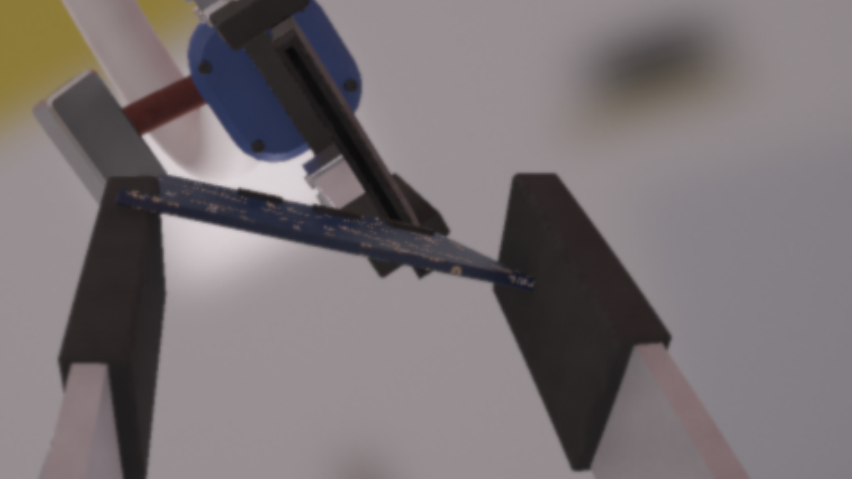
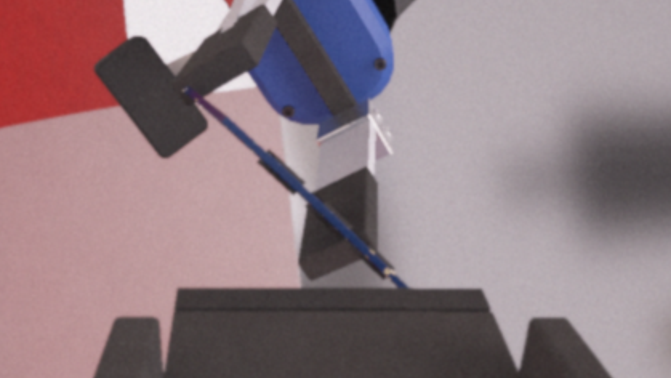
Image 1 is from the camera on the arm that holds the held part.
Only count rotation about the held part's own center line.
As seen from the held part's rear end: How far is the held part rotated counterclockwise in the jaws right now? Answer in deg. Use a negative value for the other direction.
-13

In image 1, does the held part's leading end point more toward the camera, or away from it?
Away

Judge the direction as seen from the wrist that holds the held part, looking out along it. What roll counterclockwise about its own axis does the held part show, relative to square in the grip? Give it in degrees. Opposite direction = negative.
-13

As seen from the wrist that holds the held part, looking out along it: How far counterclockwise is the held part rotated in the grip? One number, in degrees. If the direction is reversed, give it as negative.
-13

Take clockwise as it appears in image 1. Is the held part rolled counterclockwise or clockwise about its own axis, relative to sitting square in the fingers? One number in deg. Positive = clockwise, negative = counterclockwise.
13
